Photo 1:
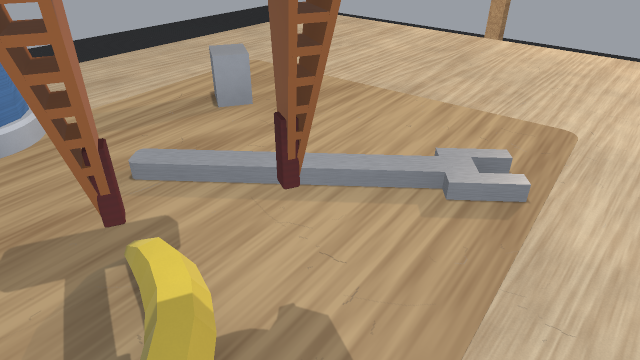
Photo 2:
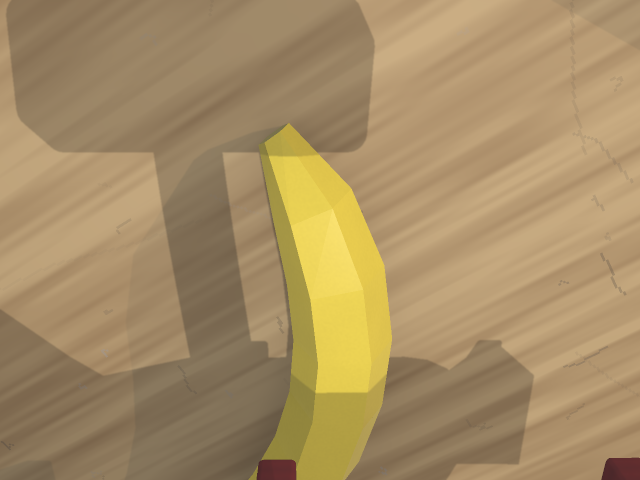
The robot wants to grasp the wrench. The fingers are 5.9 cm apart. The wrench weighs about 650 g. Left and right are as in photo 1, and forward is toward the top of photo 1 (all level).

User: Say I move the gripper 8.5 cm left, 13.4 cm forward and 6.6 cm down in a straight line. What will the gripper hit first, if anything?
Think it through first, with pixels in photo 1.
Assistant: Path of the gripper's tip: (207, 200) to (142, 172)
Height above the table: 6.0 cm to -0.5 cm
After 12.6 cm, a finger hits the wrench at (208, 163).
Answer: The wrench
